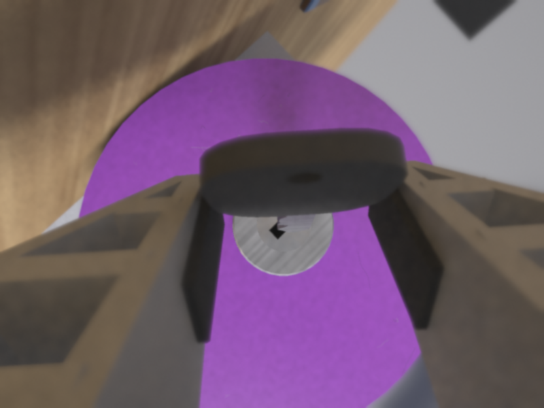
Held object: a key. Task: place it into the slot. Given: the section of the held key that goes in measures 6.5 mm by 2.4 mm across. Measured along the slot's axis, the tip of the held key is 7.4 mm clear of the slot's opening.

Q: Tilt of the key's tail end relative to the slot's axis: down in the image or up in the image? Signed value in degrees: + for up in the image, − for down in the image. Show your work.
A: Tip at (292, 226)
30 mm back along its center line: (299, 184)
If it were straight, that would be at (331, 228)
The difference has a component of 44.0 px up in the image
At about 7.77 px/mm, that's 44.0 / 7.77 = 5.7 mm
Its tail end leans asin(5.7 / 30) = 11° that way, so its tip points down in the image
Final answer: 11
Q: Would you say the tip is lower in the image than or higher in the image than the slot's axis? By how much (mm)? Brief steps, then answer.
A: Tip at (292, 226), slot at (284, 224)
Gap along the axis ≈ 7.4 mm
Pushed straight in, it lands at (287, 226)
Its miss has a component of 2.1 px down in the image
Scale that way ≈ 4.41 px/mm
Offset = 2.1 / 4.41 = 0.5 mm
Final answer: 0.5 mm lower
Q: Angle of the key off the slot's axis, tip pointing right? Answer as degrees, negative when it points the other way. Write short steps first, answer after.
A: Tip at (292, 226)
30 mm back along its center line: (299, 184)
If it were straight, that would be at (331, 228)
The difference has a component of 30.0 px left
At about 7.63 px/mm, that's 30.0 / 7.63 = 3.9 mm
Its tail end leans asin(3.9 / 30) = 7° that way, so its tip points right
Final answer: 7
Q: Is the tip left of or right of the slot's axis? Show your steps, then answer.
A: Tip at (292, 226), slot at (284, 224)
Gap along the axis ≈ 7.4 mm
Pushed straight in, it lands at (287, 226)
Its miss has a component of 3.0 px right
Scale that way ≈ 4.36 px/mm
Offset = 3.0 / 4.36 = 0.7 mm
Final answer: right
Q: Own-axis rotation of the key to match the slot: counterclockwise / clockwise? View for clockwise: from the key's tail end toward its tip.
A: counterclockwise
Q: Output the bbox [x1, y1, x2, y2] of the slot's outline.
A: [268, 208, 299, 239]
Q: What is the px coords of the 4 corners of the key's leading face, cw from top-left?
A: (287, 221), (296, 220), (297, 231), (288, 232)
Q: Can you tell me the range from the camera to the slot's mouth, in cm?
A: 8.5 cm
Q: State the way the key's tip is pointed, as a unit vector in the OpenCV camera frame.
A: [0.02, 0.24, 0.97]
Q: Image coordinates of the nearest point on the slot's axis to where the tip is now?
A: (289, 224)
